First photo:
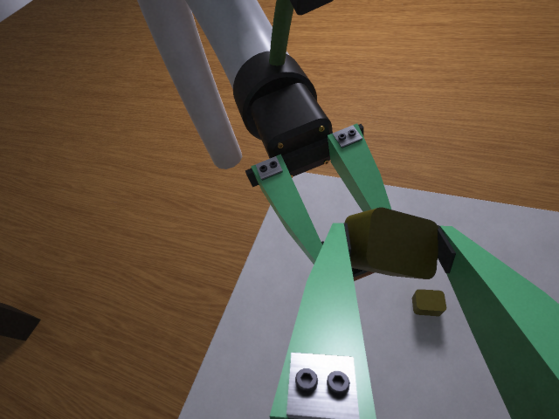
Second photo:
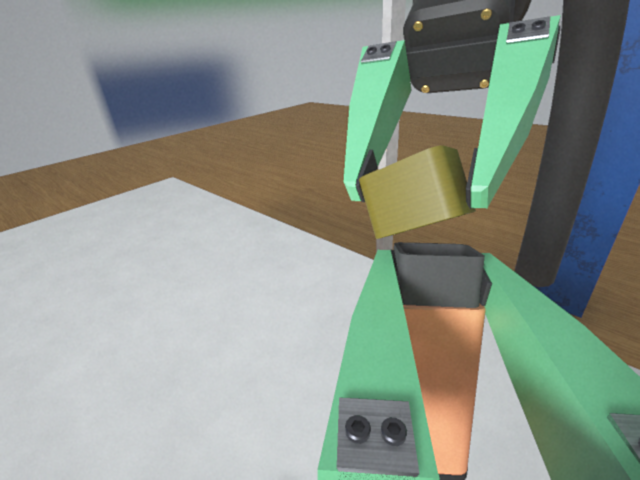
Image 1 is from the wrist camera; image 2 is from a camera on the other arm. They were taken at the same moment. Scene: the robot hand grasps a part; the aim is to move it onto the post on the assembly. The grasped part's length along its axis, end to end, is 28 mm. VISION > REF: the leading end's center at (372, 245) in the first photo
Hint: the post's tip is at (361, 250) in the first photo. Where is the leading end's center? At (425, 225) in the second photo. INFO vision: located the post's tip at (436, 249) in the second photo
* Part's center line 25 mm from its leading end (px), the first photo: (400, 243)
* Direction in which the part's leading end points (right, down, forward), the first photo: [-0.26, 0.15, 0.95]
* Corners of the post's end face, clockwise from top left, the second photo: (392, 241), (466, 244), (487, 257), (400, 254)
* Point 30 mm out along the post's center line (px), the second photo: (441, 179)
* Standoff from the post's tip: 10.2 mm
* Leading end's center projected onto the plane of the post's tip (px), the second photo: (423, 248)
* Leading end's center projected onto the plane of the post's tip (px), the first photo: (369, 247)
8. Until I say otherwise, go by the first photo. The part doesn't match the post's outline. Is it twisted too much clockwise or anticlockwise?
clockwise
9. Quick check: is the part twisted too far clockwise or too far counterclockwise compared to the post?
clockwise
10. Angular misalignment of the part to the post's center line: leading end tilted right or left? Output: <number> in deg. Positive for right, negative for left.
-21
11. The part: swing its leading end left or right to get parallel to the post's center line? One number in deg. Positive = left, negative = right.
-21
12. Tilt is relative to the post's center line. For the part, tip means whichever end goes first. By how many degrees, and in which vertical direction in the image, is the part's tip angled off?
6° up
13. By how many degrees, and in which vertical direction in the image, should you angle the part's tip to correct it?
6° down
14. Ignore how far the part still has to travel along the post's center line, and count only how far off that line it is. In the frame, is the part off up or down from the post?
up
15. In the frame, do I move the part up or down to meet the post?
down
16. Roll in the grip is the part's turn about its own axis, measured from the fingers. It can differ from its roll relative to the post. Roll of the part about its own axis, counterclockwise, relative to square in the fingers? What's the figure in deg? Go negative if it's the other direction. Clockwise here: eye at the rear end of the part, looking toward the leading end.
-9
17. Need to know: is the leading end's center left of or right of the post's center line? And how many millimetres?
Right, 5.1 mm
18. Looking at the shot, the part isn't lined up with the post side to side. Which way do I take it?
Left
